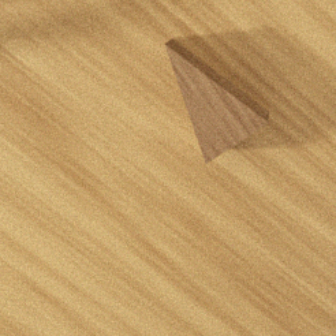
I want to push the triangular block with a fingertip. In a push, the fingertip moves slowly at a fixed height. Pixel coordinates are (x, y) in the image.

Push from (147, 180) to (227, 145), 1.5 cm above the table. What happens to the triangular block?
It slides, and turns counterclockwise by about 45° (seen from above).
